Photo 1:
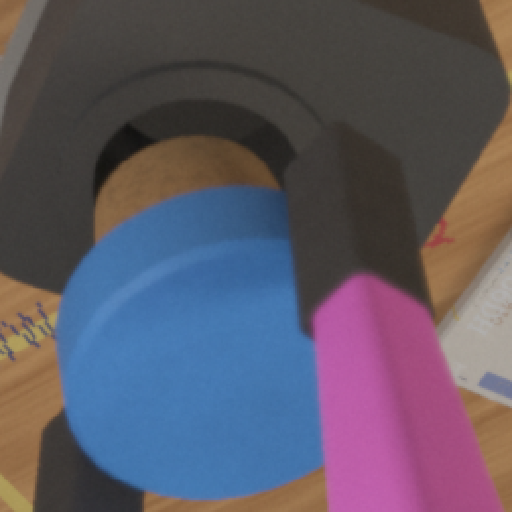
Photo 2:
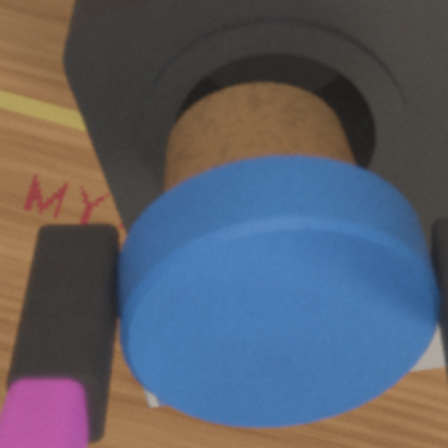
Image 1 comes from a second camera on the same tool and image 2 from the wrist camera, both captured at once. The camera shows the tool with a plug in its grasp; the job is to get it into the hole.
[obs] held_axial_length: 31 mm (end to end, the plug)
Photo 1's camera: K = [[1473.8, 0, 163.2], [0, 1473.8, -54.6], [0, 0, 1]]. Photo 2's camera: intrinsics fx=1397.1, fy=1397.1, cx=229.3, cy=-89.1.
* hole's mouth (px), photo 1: (198, 189)
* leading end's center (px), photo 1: (186, 213)
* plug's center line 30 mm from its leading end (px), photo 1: (233, 372)
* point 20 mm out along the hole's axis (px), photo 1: (199, 287)
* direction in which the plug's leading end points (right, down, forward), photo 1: [-0.17, -0.45, 0.88]
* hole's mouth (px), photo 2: (274, 138)
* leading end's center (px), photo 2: (255, 149)
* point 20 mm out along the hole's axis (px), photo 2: (277, 231)
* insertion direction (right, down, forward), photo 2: [0.01, -0.45, 0.89]
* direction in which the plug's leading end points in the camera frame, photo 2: [-0.09, -0.58, 0.81]
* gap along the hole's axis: 2 mm
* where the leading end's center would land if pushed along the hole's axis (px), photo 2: (255, 139)
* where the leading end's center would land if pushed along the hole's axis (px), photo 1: (186, 202)
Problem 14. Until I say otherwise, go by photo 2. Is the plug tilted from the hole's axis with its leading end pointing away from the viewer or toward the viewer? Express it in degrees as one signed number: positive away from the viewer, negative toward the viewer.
-9
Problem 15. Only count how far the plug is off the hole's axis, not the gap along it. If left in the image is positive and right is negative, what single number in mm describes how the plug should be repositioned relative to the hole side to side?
-3 mm
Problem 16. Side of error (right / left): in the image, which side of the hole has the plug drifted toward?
Left
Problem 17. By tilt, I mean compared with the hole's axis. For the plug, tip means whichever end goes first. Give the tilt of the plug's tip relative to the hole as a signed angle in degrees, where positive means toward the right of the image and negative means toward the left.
-6°
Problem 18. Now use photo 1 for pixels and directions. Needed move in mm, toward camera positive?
2 mm
